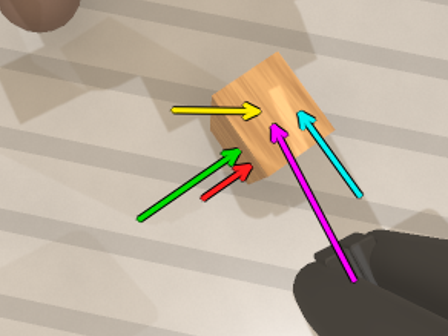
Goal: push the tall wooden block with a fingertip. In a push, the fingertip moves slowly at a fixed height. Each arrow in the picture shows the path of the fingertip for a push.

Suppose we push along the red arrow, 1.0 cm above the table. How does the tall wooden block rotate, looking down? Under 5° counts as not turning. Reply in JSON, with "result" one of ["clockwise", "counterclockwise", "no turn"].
{"result": "counterclockwise"}
